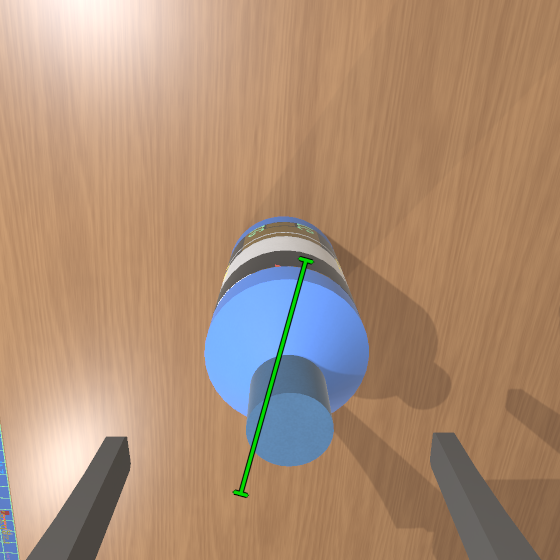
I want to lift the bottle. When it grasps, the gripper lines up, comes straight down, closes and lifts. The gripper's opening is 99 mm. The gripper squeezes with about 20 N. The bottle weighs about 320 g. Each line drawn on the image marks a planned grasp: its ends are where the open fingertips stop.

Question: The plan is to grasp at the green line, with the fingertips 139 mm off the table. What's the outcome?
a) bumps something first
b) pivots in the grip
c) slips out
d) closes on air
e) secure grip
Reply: e

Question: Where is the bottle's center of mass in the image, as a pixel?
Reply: (284, 310)
